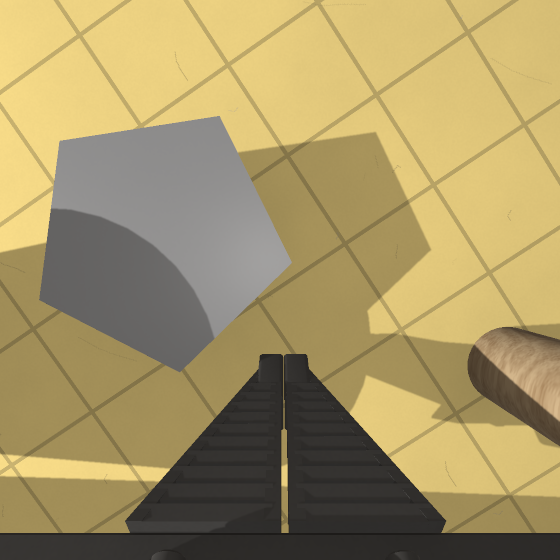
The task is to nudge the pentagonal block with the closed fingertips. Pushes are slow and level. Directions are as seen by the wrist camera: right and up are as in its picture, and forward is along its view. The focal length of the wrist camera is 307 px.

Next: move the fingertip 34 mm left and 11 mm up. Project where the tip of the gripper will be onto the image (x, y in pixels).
[173, 334]

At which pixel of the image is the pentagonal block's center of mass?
[175, 243]

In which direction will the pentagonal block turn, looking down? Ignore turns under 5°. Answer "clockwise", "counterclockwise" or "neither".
clockwise

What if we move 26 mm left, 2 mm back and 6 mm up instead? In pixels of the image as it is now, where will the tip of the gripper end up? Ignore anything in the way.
[198, 351]

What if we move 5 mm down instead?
[283, 387]
